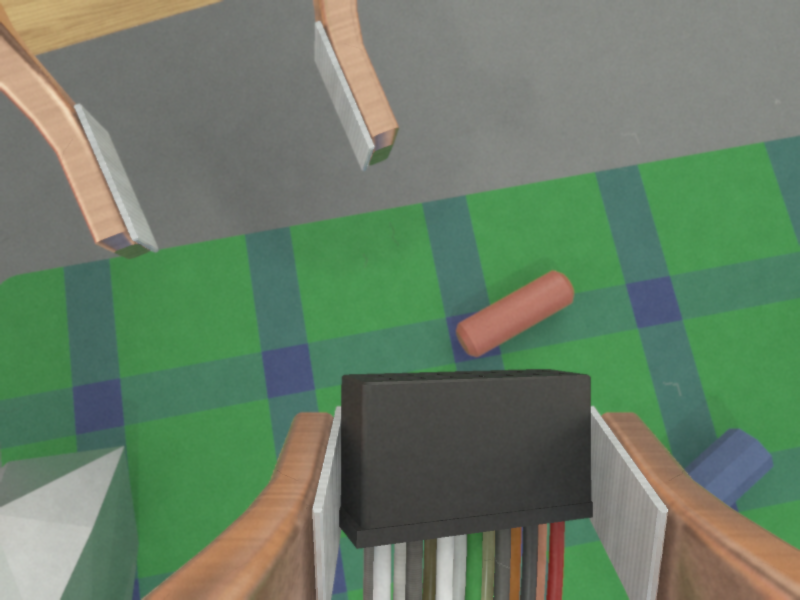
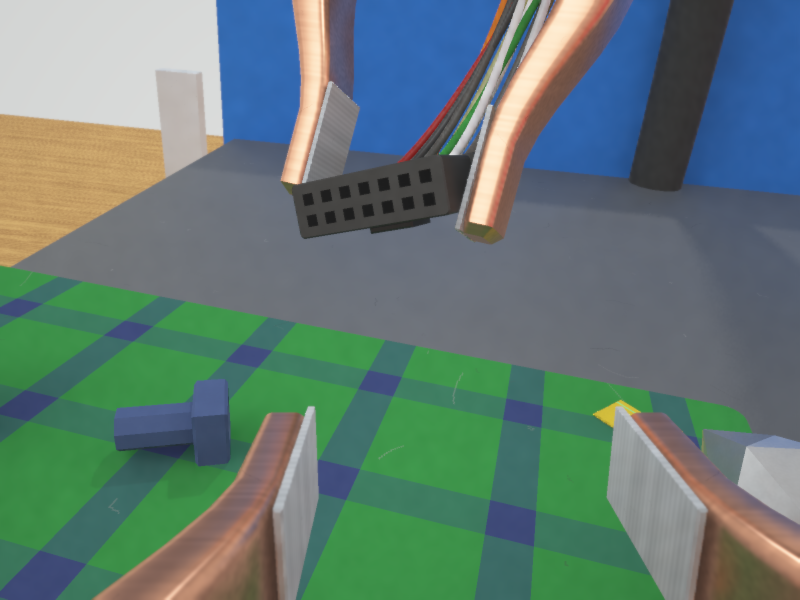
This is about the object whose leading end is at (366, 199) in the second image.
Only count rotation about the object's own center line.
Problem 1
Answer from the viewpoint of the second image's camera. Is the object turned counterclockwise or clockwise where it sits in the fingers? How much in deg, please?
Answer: 20 degrees counterclockwise
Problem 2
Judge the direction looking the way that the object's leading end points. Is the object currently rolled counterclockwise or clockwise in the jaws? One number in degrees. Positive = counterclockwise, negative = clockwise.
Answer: -20
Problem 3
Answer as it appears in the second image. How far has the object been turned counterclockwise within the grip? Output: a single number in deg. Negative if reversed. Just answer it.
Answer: 20
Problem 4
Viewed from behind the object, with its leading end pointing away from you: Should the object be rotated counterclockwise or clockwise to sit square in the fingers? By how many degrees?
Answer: 20 degrees counterclockwise
